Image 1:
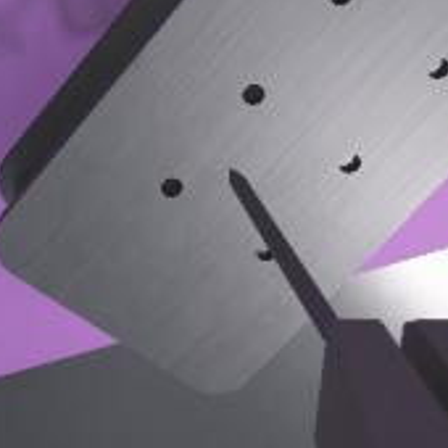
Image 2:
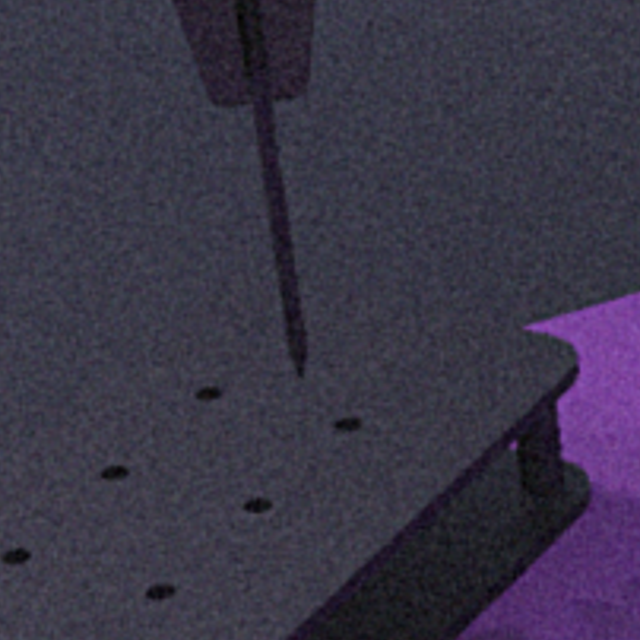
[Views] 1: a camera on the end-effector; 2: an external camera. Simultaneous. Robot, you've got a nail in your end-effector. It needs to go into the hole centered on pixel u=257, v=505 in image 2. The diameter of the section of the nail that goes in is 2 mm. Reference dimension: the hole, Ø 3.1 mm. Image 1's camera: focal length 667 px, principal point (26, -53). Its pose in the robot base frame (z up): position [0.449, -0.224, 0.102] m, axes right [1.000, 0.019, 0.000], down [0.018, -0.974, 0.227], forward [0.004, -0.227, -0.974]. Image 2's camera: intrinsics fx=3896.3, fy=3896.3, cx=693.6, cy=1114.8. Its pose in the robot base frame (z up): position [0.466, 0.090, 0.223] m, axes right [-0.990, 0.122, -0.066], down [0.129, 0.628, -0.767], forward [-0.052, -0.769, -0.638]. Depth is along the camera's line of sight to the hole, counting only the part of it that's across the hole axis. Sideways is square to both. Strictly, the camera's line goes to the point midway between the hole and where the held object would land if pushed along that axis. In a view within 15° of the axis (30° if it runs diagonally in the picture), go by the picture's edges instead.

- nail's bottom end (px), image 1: (229, 169)
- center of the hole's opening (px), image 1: (253, 94)
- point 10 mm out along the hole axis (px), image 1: (280, 130)
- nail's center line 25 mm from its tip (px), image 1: (318, 309)
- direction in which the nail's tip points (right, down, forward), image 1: [0.00, -0.15, 0.99]
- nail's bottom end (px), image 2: (301, 378)
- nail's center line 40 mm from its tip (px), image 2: (249, 22)
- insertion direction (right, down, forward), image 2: [0.07, 0.77, 0.64]
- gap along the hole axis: 11.5 mm
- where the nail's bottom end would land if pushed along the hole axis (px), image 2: (316, 476)
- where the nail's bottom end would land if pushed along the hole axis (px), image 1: (205, 123)
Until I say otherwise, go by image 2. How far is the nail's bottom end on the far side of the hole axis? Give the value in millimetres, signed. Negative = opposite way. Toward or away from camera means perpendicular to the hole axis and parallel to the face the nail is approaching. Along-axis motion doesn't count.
4.2
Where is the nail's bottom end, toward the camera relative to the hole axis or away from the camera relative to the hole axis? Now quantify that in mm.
away, 4.2 mm
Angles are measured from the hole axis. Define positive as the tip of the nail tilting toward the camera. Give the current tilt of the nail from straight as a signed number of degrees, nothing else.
-5
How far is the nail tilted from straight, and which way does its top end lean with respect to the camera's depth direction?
5 degrees, top end toward the camera
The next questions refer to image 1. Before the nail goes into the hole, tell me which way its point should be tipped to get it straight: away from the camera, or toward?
Toward
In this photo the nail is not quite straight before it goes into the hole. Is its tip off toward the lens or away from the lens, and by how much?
Away from the lens, 4°
